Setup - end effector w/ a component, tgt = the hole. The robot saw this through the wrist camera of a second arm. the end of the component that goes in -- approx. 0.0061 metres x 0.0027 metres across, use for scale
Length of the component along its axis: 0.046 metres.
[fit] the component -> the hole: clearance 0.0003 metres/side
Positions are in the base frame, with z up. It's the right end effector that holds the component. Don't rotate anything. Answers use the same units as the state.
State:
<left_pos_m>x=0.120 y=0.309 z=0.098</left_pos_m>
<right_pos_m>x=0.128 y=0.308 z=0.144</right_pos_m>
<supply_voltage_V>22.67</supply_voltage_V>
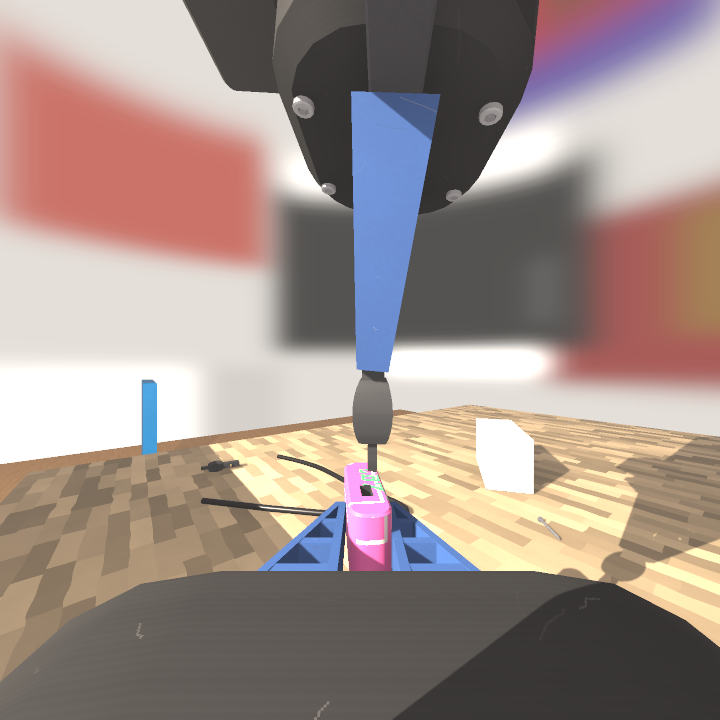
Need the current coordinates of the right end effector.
x=0.128 y=0.308 z=0.144

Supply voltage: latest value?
22.67 V
